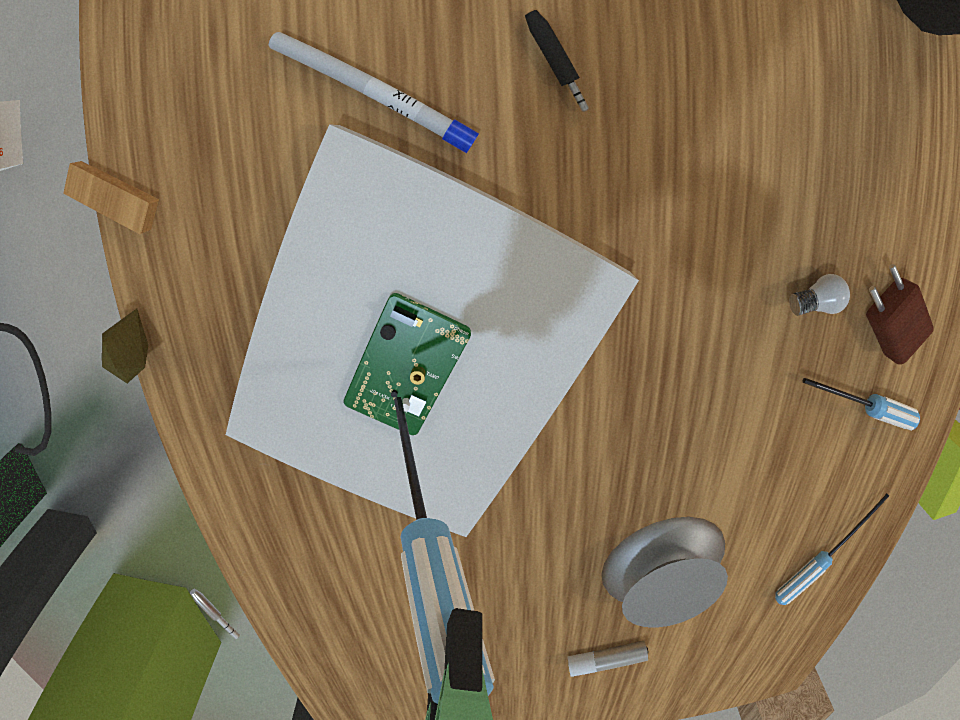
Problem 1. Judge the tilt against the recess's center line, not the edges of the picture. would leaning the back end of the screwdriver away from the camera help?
no
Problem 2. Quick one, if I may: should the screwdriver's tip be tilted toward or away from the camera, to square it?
Away
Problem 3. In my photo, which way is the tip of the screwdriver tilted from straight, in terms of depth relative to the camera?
Toward the camera
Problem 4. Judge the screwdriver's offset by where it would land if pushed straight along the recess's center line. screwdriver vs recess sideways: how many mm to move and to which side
5.4 mm, right
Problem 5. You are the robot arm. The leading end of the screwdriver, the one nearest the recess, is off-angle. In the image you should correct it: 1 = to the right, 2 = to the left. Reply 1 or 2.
1
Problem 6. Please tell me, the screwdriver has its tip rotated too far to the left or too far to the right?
Too far to the left.
